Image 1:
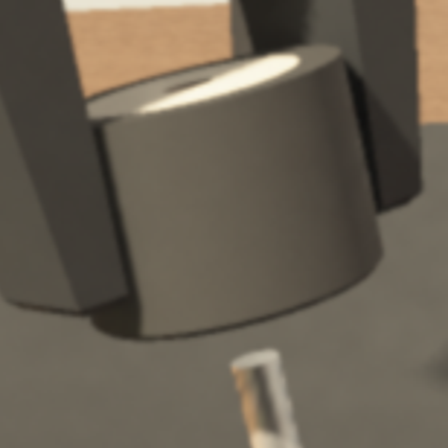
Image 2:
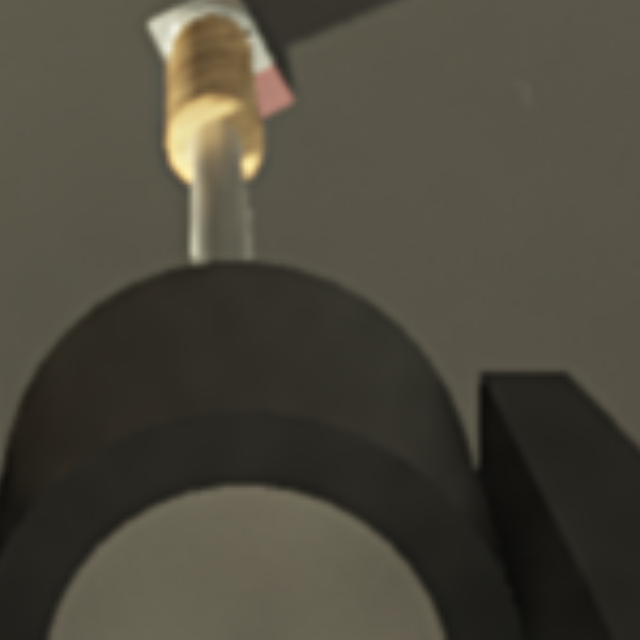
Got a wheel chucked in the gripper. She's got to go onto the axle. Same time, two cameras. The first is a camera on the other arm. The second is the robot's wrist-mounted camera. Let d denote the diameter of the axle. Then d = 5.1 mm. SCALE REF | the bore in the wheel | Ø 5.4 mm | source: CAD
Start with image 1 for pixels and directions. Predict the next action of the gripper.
It's lined up and straight, so slide it straight on.
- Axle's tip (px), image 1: [254, 359]
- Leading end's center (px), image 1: [238, 291]
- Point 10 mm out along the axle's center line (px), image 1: [231, 266]
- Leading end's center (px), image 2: [237, 488]
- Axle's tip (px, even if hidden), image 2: [233, 432]
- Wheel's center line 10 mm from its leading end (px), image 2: [241, 574]
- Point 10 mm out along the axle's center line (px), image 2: [238, 508]
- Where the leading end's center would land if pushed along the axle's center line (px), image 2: [233, 433]
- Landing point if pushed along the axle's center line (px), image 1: [255, 359]
